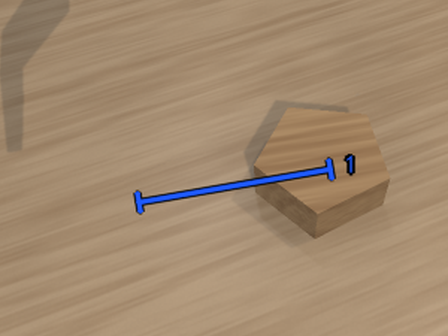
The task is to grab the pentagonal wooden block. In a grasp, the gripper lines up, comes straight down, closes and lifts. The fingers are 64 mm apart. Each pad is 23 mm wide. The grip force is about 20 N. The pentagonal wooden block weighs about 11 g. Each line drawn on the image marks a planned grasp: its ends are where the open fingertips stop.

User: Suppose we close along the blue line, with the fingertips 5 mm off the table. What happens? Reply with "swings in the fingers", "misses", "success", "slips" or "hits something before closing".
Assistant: hits something before closing
